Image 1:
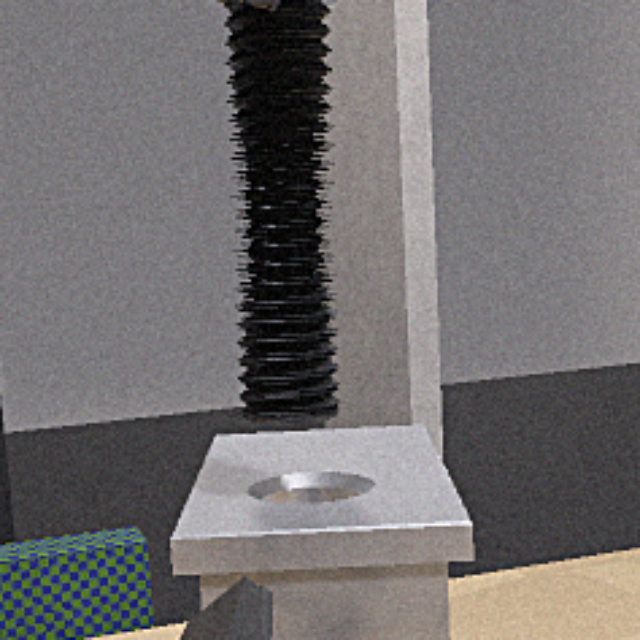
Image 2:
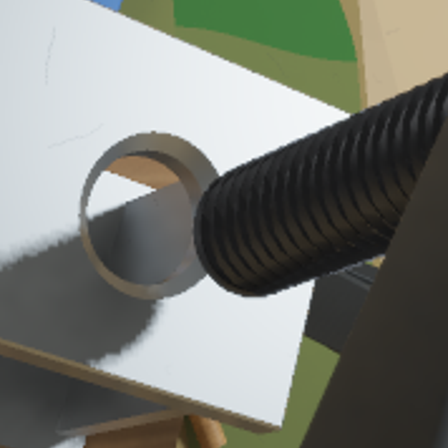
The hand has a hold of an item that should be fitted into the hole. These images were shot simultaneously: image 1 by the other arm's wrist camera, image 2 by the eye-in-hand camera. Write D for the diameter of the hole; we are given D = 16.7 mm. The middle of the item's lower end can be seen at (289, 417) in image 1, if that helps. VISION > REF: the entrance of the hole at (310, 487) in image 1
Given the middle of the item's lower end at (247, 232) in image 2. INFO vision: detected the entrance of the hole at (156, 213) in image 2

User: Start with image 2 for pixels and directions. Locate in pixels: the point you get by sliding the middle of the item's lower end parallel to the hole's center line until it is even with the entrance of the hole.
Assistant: (195, 249)
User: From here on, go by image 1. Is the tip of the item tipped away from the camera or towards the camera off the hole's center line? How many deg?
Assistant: 0.7° towards
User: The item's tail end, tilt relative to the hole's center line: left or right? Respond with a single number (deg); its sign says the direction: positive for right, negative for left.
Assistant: 1.5
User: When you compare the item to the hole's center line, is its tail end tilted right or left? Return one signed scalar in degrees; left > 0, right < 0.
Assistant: -1.5
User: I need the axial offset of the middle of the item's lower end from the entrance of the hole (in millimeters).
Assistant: 12.8
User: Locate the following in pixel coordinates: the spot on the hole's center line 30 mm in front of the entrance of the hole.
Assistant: (300, 300)
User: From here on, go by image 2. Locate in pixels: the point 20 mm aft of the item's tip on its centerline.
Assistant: (337, 196)
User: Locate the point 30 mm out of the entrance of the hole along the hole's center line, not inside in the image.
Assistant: (282, 166)
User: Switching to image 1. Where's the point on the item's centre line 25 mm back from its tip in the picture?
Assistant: (284, 253)
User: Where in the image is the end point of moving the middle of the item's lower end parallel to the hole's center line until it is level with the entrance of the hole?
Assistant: (294, 498)
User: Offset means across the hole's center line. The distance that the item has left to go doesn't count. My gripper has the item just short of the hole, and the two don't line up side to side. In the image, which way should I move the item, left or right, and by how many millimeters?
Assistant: Right, 2.7 mm
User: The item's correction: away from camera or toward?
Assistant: Away from the camera.
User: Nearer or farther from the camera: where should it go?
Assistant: farther
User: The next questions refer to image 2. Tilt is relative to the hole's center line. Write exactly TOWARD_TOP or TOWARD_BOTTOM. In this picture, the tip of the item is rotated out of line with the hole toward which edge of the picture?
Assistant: TOWARD_BOTTOM
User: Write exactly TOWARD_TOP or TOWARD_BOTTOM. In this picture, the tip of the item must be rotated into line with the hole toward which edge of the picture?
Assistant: TOWARD_TOP
